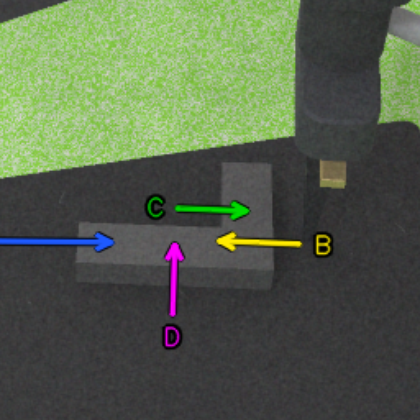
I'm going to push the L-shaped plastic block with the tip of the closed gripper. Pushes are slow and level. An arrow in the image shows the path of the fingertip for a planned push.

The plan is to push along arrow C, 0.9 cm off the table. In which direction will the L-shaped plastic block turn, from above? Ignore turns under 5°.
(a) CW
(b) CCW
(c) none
a
